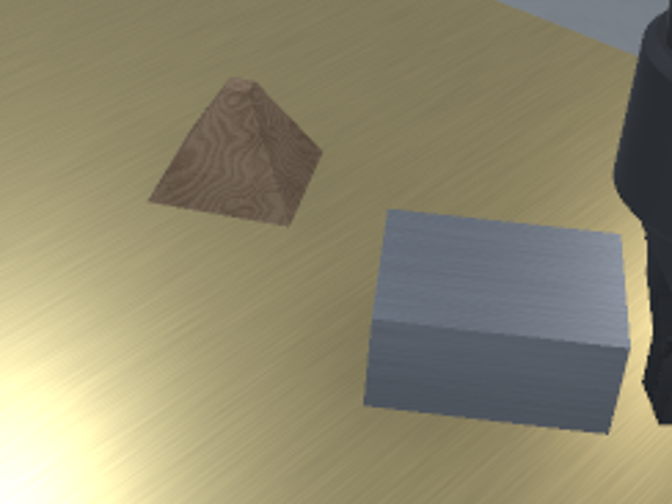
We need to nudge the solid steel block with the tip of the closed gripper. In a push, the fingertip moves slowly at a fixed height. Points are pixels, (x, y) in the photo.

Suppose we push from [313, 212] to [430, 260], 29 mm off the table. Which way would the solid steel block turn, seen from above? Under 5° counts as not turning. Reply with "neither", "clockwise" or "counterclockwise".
neither
